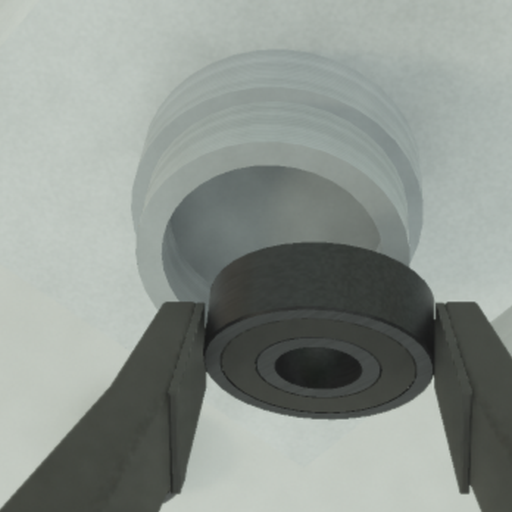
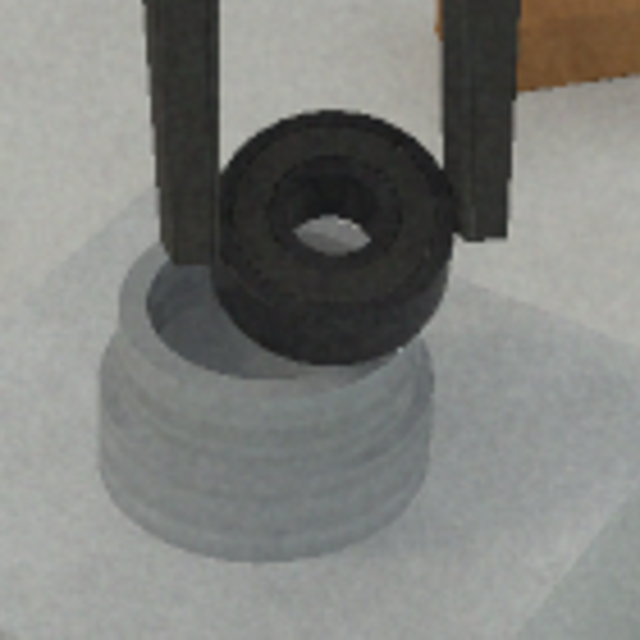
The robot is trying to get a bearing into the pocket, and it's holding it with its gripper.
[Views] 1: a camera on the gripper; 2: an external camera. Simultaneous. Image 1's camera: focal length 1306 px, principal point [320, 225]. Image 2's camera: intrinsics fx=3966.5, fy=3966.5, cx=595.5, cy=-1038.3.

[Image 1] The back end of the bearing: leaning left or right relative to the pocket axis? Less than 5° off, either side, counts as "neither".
neither
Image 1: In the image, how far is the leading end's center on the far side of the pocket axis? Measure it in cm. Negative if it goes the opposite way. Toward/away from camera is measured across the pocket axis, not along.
0.2
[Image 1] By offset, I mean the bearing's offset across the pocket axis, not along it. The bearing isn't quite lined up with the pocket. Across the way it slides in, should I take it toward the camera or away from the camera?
toward
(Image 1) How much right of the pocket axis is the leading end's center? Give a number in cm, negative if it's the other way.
0.7
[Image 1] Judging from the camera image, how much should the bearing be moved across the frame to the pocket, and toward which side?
7 mm toward the left
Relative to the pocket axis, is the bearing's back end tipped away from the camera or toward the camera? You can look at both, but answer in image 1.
away
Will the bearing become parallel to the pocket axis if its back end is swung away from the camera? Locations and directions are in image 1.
no
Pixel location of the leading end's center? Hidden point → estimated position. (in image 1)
[322, 305]
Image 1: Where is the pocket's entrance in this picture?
[272, 259]
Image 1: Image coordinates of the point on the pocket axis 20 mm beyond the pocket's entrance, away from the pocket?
[262, 363]
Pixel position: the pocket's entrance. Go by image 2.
[269, 301]
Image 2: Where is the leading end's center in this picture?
[329, 257]
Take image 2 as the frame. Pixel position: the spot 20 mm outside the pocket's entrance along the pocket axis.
[274, 150]
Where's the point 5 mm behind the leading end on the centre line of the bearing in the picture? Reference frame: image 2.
[332, 232]
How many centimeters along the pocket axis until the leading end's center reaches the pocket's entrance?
0.6 cm
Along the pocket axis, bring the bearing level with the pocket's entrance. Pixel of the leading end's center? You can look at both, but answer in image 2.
[327, 306]
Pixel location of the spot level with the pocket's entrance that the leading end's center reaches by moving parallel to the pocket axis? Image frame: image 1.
[323, 273]
